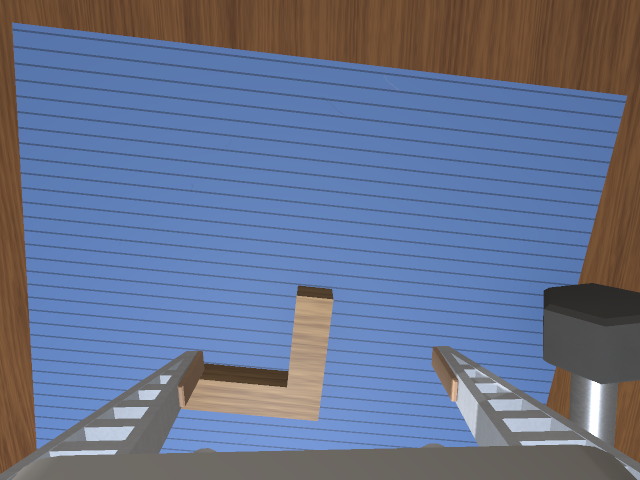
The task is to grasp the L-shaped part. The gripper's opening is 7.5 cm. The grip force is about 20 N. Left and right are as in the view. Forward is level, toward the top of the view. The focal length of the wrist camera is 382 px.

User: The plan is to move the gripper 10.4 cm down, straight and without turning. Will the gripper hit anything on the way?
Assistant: No

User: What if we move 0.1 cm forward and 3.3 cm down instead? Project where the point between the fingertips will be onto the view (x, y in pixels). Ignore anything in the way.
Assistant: [317, 315]

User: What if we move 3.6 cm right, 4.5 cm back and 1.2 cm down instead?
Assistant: [410, 447]
